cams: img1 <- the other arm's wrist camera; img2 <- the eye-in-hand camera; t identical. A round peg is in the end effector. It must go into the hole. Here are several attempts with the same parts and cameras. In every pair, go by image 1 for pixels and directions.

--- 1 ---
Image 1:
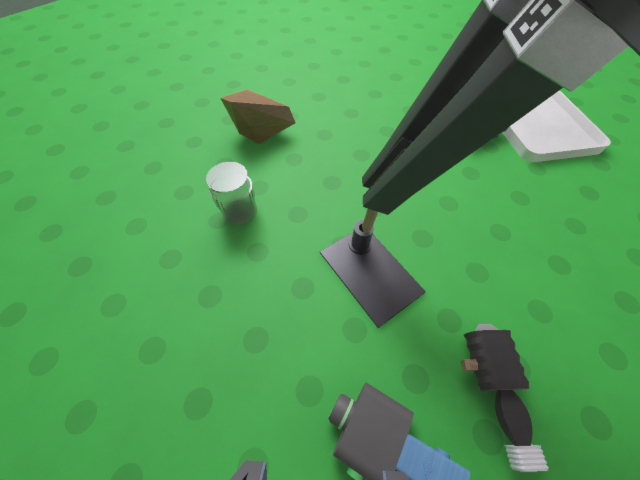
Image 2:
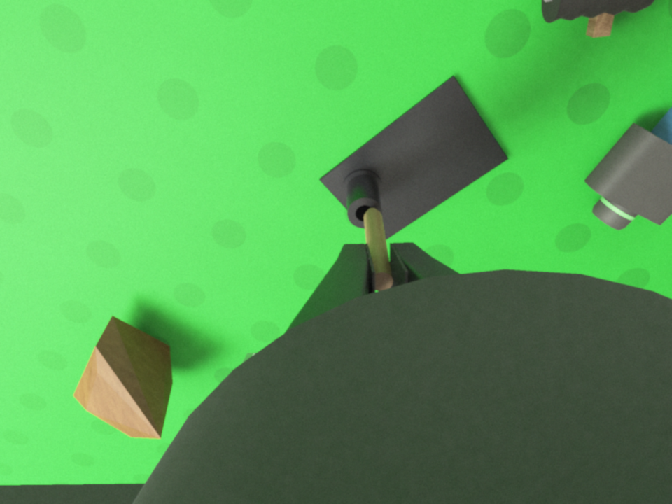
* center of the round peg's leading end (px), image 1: (366, 230)
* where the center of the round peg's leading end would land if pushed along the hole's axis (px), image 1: (365, 231)
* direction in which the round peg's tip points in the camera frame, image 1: [-0.06, 0.53, 0.84]
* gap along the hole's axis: 1.6 mm

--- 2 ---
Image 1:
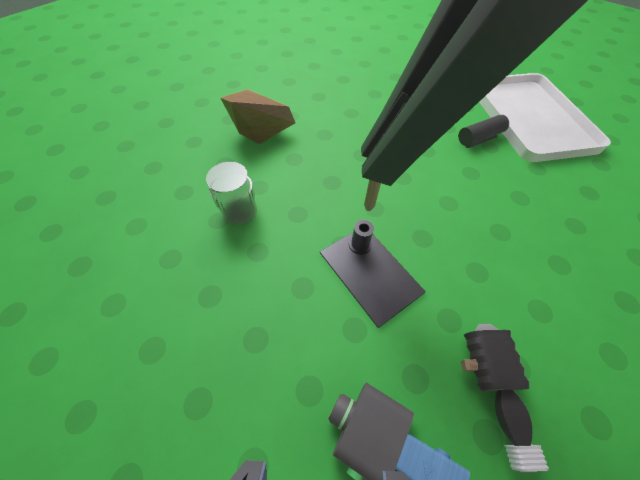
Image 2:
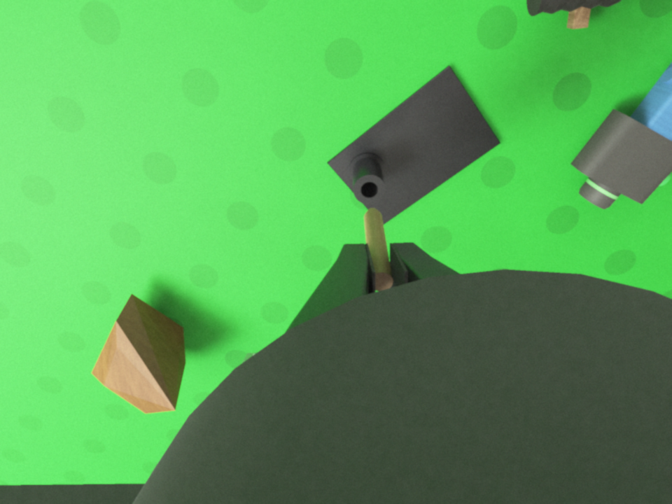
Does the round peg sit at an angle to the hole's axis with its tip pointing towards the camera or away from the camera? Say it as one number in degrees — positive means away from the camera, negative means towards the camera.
0
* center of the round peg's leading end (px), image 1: (368, 208)
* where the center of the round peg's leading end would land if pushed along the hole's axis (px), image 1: (364, 227)
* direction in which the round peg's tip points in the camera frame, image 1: [-0.01, 0.54, 0.84]
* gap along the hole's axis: 24.2 mm

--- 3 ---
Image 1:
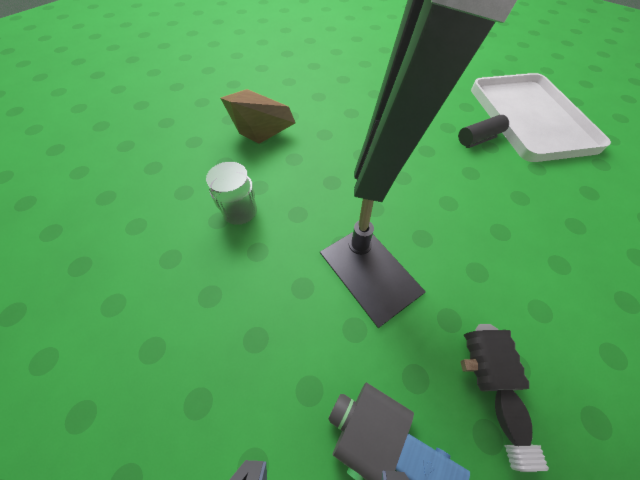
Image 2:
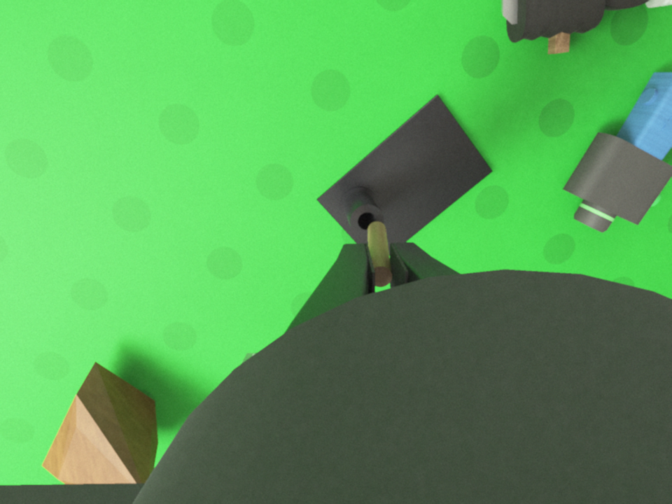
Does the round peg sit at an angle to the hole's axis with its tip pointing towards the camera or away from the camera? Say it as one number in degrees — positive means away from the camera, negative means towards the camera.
-9
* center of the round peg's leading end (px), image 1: (362, 228)
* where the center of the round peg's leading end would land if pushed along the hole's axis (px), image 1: (362, 231)
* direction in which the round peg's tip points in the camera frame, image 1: [-0.02, 0.66, 0.75]
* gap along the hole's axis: 4.0 mm

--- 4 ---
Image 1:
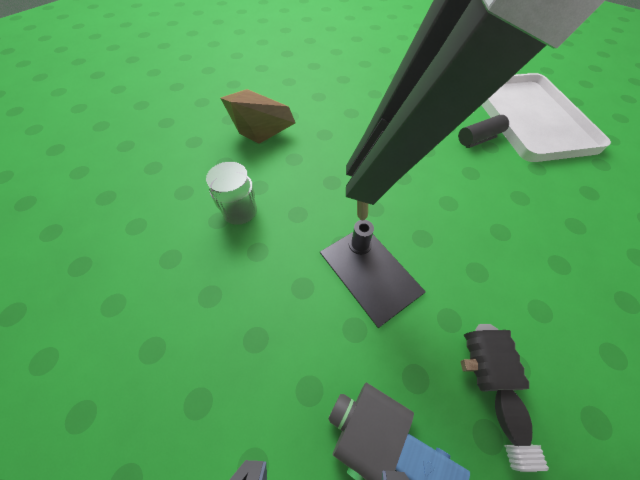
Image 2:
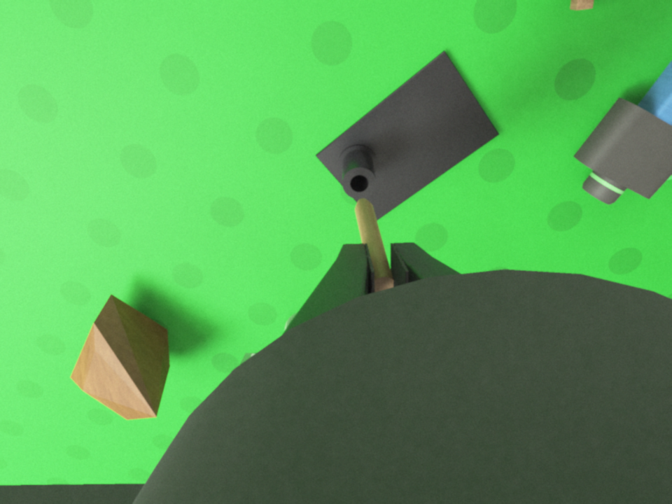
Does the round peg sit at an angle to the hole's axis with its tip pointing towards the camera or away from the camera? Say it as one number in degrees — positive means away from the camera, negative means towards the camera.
7
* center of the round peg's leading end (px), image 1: (362, 217)
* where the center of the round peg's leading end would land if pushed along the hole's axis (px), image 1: (360, 228)
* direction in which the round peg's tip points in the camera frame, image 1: [0.12, 0.46, 0.88]
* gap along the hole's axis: 13.9 mm
